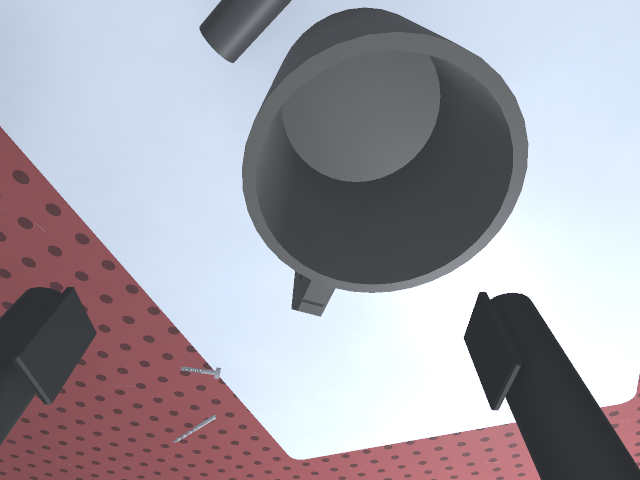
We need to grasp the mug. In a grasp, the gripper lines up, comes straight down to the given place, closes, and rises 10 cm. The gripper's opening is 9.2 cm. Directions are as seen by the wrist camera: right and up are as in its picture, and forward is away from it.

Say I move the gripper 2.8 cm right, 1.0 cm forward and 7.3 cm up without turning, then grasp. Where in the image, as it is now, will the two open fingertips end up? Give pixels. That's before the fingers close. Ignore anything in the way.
(215, 28) and (562, 32)

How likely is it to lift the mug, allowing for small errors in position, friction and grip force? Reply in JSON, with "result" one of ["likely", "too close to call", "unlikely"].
{"result": "unlikely"}
